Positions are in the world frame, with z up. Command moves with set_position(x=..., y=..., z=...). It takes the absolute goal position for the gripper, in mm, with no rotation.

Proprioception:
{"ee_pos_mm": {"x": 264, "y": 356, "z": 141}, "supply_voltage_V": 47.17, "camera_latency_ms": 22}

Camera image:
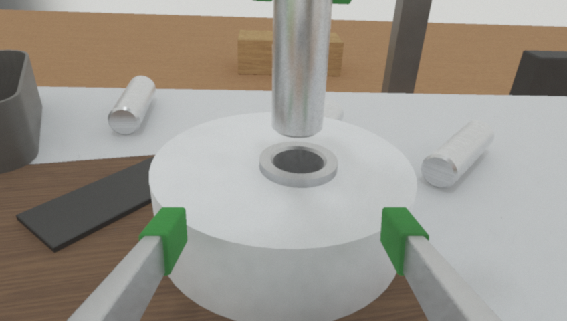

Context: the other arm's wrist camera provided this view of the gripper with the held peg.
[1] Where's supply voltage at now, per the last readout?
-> 47.17 V
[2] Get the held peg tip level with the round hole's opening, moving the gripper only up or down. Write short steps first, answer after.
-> Now at {"x": 264, "y": 356, "z": 141}
Move by {"x": 0, "y": 0, "z": -19}
x: 264 + 0 = 264
y: 356 + 0 = 356
z: 141 - 19 = 122
Answer: set_position(x=264, y=356, z=122)
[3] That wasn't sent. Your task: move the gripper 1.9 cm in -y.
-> set_position(x=264, y=337, z=141)
